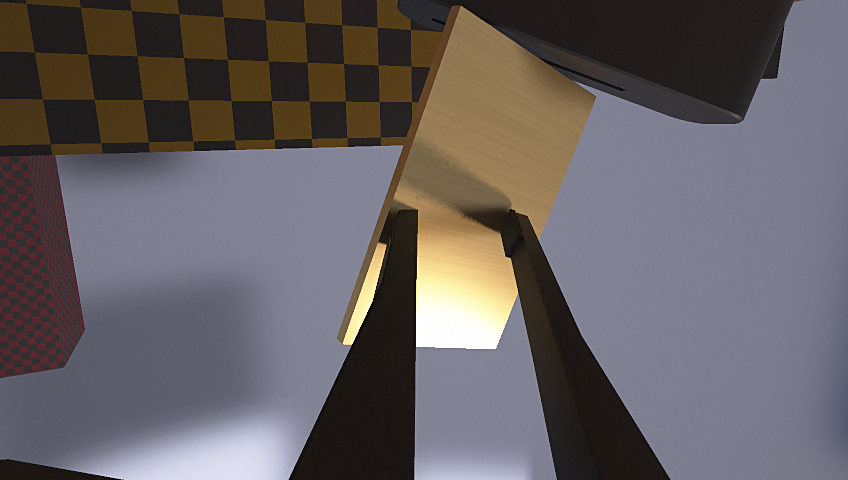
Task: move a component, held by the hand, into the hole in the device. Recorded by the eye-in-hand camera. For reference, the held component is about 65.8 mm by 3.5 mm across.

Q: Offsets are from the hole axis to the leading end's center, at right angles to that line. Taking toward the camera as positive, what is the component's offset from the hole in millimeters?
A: 10 mm
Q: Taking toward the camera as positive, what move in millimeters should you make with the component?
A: -10 mm
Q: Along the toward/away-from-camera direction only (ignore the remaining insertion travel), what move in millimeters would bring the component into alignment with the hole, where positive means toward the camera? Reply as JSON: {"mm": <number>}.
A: {"mm": -10}
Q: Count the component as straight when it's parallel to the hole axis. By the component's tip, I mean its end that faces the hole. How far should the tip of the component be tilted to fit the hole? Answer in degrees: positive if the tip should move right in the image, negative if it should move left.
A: -2°
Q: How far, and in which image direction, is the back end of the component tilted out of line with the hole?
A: 2° to the left
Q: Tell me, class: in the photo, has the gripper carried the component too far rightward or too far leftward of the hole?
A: It has carried it too far rightward.
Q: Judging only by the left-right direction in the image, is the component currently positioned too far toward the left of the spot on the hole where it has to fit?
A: No
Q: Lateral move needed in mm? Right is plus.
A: -1 mm
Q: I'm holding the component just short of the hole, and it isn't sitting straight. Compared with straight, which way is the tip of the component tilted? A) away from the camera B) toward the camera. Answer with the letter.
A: A
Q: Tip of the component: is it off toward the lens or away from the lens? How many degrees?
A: Away from the lens, 2°
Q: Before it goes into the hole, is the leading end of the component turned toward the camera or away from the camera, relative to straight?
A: away
